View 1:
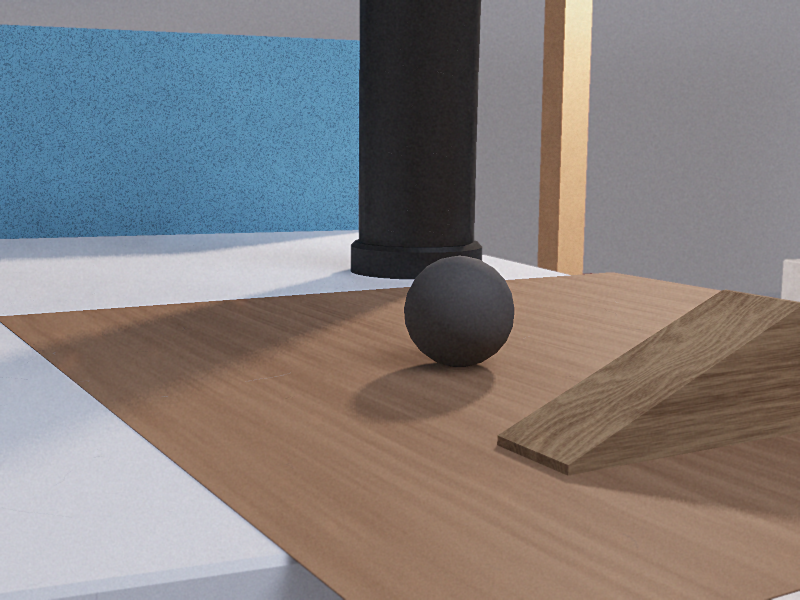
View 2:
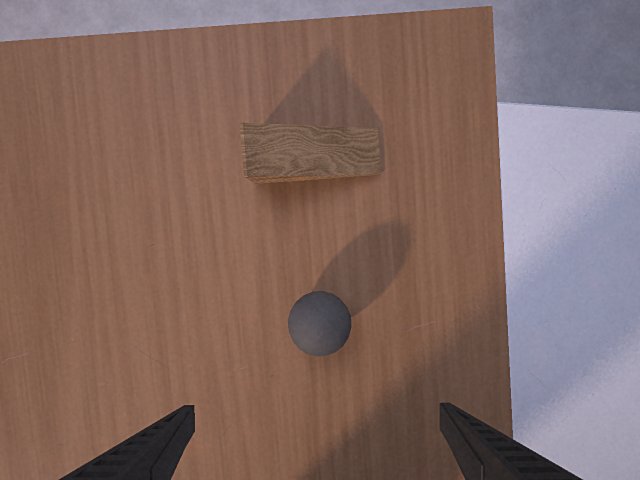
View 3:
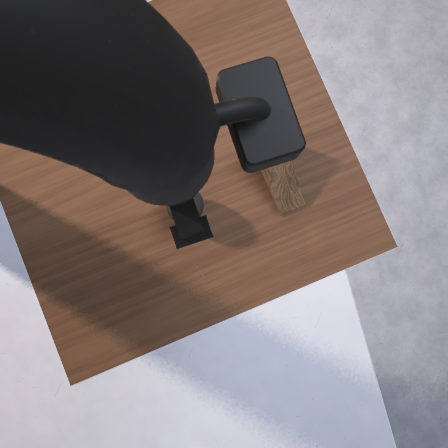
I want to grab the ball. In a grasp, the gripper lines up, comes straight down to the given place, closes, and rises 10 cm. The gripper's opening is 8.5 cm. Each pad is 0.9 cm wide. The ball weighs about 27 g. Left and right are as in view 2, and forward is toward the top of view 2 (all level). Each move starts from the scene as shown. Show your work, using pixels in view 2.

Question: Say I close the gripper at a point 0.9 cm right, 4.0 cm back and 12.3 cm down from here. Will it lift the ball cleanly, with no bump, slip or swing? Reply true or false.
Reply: Open fingertips: (268, 376) and (390, 375)
Their height above the table: 2.3 cm
Way in: clear.
Between the pads: nothing. They close 1.0 cm to the side of it.
Answer: false

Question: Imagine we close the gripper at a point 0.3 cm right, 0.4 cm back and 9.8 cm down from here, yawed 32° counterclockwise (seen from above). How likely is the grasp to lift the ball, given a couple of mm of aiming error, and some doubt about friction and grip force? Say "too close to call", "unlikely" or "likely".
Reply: Open fingertips: (264, 372) and (380, 301)
Their height above the table: 4.7 cm
Way in: clear.
Between the pads: nothing. They close 0.3 cm short of it.
Answer: unlikely

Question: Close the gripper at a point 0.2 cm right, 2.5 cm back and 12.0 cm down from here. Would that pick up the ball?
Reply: Open fingertips: (257, 356) and (381, 355)
Their height above the table: 2.5 cm
Way in: clear.
The fingers overlap it by 1.0 cm from their tips.
They meet a corner or a slope.
That's too steep for friction to hold.
Answer: No.

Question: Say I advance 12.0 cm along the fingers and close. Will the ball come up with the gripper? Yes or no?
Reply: Open fingertips: (254, 321) and (379, 320)
Their height above the table: 2.6 cm
Way in: clear.
The fingers overlap it by 1.8 cm from their tips.
Width at the pads: 4.3 cm
Once gripped, the pads press on it about 10° from head-on.
Weight: about 27 g
Center of mass: (319, 323), 0.3 cm horizontally from the middle of where it's gripped
The pads can hold that.
Answer: Yes

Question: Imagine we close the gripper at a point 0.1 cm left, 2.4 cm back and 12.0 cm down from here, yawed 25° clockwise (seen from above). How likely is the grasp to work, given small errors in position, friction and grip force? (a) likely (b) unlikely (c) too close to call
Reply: Open fingertips: (259, 329) and (371, 380)
Their height above the table: 2.6 cm
Way in: clear.
The fingers overlap it by 1.1 cm from their tips.
They only catch its edge, so the first finger pushes it aside.
Answer: b

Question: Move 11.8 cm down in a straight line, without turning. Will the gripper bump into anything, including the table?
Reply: Path of the gripper's tip: (317, 416) to (317, 321)
Height above the table: 14.6 cm to 2.8 cm
Nothing is in the way.
Answer: No.
